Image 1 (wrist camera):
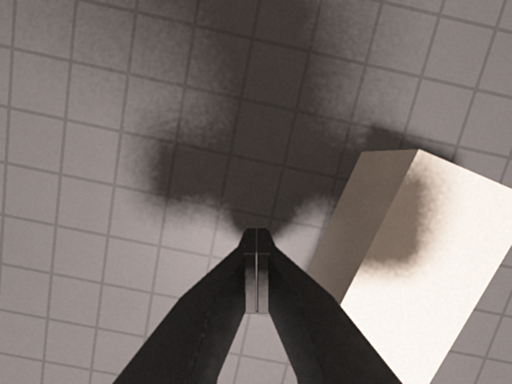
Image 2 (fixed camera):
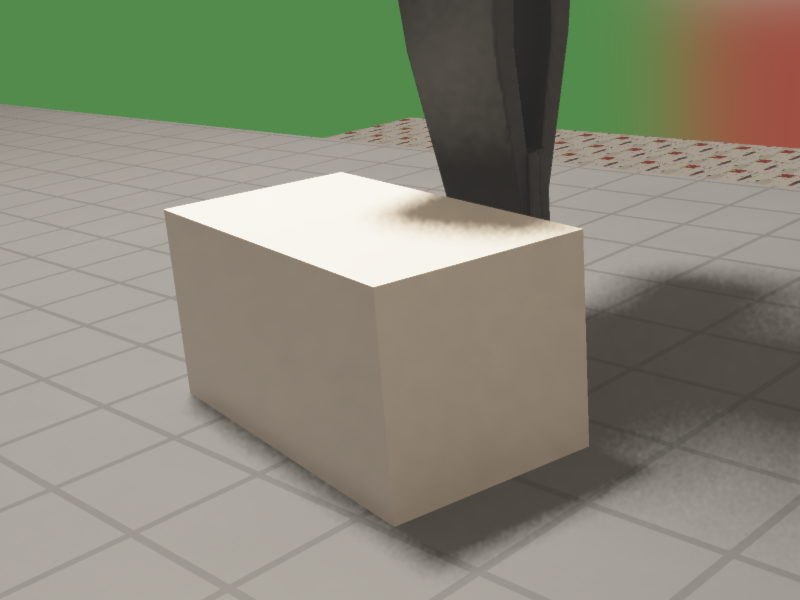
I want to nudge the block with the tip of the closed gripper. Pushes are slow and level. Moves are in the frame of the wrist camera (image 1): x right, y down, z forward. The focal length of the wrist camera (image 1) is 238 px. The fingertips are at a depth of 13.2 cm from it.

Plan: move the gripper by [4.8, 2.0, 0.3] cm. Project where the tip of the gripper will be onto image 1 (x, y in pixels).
[340, 284]

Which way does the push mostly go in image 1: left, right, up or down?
right

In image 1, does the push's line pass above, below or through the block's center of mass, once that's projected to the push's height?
Below it

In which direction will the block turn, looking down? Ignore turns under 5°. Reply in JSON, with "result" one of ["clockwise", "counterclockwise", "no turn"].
{"result": "counterclockwise"}
